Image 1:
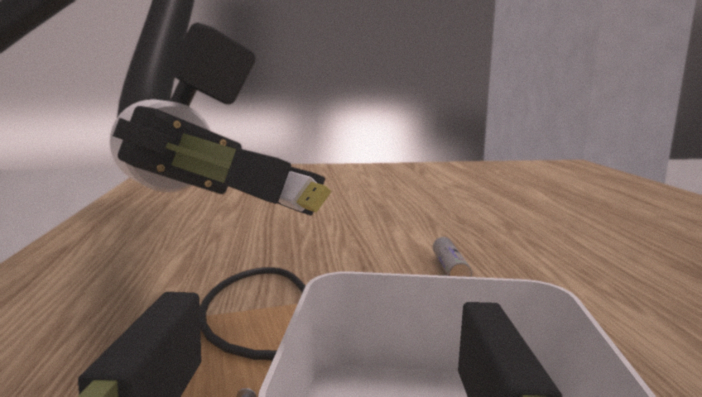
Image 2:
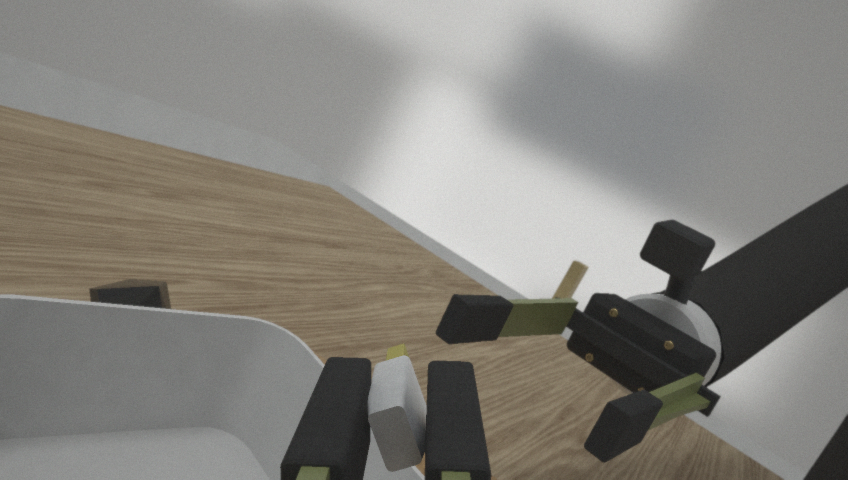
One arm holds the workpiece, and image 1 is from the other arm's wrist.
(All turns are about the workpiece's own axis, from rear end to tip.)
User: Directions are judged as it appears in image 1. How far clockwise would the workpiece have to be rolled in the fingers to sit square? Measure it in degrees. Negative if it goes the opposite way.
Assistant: -20

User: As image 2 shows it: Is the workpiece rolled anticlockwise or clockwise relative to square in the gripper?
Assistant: anticlockwise

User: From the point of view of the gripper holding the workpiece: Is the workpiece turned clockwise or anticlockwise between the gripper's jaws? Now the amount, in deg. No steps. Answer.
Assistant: 20 deg anticlockwise
